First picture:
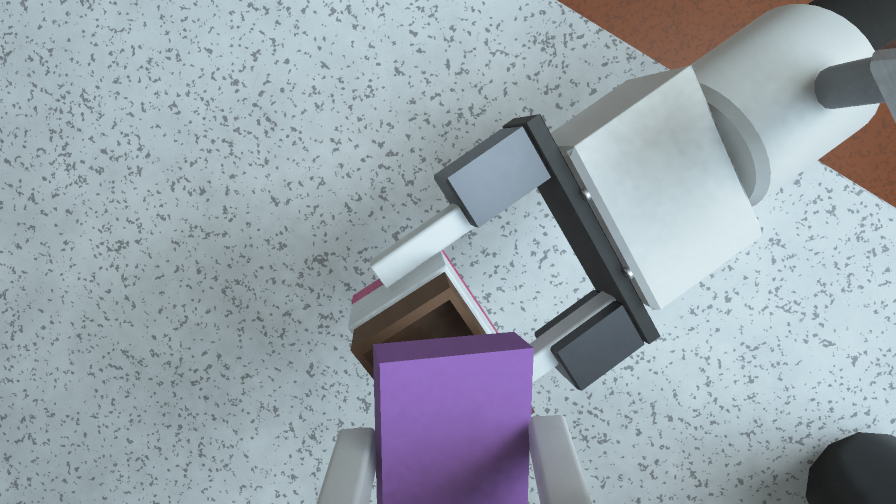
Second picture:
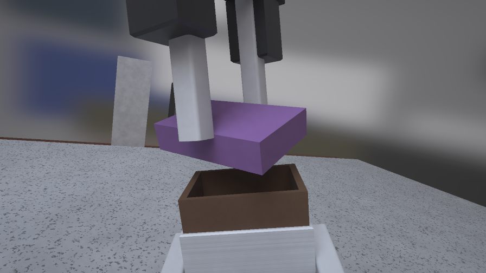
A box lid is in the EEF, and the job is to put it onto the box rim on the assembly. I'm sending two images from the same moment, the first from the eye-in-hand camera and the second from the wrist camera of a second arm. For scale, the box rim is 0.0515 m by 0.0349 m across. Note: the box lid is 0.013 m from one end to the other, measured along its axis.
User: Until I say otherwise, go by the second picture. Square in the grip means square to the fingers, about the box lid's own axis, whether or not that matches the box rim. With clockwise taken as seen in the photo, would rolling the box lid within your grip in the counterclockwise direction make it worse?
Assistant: No
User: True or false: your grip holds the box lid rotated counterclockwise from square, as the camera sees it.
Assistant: False
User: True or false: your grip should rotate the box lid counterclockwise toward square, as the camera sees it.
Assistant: True
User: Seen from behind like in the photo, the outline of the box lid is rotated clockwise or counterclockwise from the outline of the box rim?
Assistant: clockwise
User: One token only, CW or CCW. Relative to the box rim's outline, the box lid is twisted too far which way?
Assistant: CW
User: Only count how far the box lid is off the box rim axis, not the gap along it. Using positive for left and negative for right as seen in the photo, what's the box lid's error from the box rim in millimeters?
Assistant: +3.2 mm
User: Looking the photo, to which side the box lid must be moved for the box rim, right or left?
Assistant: Right
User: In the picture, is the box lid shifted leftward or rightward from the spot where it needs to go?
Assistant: It's shifted leftward.
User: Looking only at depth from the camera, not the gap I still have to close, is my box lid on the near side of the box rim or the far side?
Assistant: It's on the far side.
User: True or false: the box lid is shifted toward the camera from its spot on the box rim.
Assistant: False
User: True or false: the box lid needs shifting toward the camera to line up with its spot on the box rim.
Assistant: True
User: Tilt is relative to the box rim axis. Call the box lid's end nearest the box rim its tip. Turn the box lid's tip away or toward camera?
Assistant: toward
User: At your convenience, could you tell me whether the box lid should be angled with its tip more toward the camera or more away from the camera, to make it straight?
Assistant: Toward
